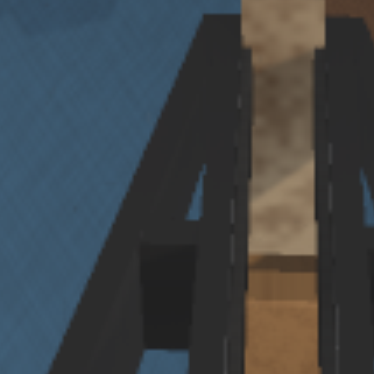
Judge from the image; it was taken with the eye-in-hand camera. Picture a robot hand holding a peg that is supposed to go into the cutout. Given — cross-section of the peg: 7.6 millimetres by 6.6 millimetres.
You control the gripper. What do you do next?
It's lined up and straight, so push it straight in.
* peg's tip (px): (282, 237)
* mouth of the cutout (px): (285, 252)
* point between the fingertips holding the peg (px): (283, 47)
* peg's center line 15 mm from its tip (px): (282, 126)
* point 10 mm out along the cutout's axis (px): (285, 180)
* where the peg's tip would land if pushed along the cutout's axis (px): (282, 252)
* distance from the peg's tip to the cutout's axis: 0 mm
